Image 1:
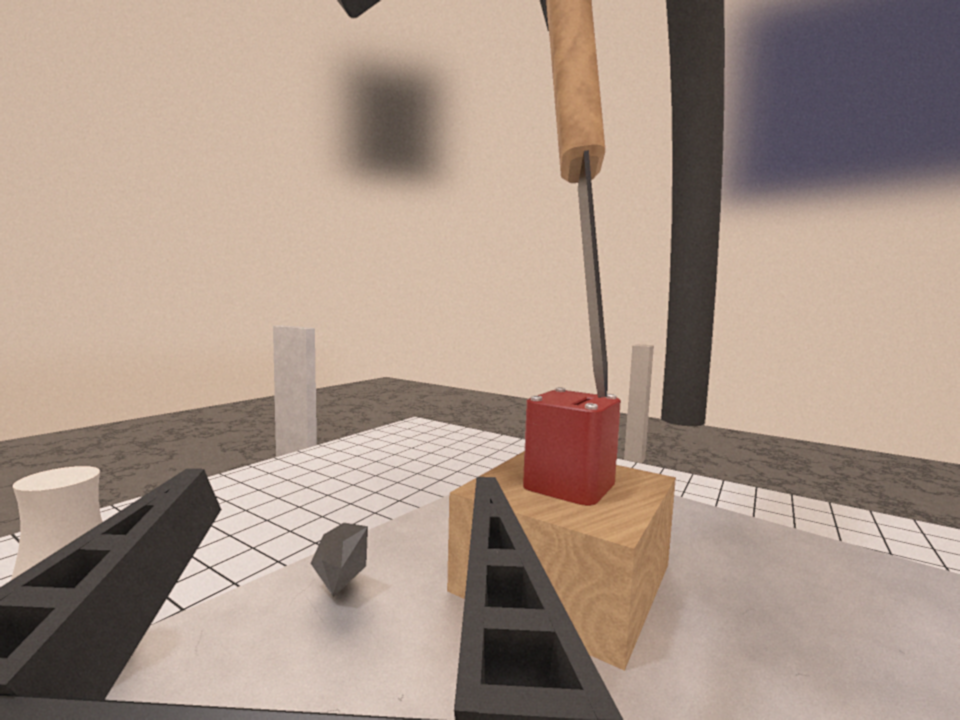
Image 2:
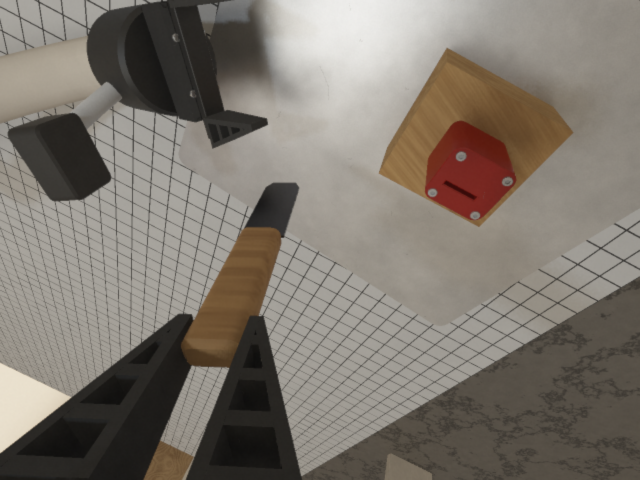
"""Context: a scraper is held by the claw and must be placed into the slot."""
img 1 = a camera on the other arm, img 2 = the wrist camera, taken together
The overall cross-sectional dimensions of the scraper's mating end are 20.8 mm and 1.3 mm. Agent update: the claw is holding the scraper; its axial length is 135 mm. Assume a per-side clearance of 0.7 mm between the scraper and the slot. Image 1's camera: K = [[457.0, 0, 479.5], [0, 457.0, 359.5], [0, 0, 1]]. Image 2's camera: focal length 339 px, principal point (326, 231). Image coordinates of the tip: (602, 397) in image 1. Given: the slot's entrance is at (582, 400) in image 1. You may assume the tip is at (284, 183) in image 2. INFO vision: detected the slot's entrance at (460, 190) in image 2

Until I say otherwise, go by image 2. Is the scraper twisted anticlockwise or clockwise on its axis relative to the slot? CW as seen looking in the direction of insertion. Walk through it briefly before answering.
Across its tip, its midline runs from (273, 183) to (296, 183)
Matched to the slot, that would run from (273, 178) to (295, 187)
So it's rolled about 25° anticlockwise
So: anticlockwise
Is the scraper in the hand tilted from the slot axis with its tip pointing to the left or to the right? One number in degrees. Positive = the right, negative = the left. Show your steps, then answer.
Tip at (284, 183)
50 mm back along its center line: (268, 220)
If it were straight, that would be at (249, 228)
The difference has a component of 17.4 px to the right
At about 1.89 px/mm, that's 17.4 / 1.89 = 9.2 mm
Its rear end leans asin(9.2 / 50) = 11° that way, so its tip points to the left
So: -11
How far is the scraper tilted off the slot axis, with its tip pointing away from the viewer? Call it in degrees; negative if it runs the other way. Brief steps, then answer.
Tip at (284, 183)
50 mm back along its center line: (268, 220)
If it were straight, that would be at (249, 228)
The difference has a component of 12.1 px toward the viewer
At about 1.46 px/mm, that's 12.1 / 1.46 = 8.3 mm
Its rear end leans asin(8.3 / 50) = 10° that way, so its tip points away from the viewer
So: 10
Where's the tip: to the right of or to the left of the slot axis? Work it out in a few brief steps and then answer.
Tip at (284, 183), slot at (460, 190)
Gap along the axis ≈ 23.4 mm
Pushed straight in, it lands at (296, 166)
Its miss has a component of 161.9 px to the left
Scale that way ≈ 1.53 px/mm
Offset = 161.9 / 1.53 = 105.8 mm
So: left
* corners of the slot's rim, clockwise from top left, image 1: (571, 404), (587, 397), (592, 397), (577, 404)
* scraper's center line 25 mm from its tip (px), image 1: (594, 307)
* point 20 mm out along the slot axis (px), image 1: (584, 362)
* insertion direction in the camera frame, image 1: [-0.03, 0.99, 0.12]
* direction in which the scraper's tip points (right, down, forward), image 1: [0.06, 0.99, -0.11]
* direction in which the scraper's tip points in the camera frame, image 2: [0.06, -0.51, 0.86]
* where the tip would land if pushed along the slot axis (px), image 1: (597, 479)
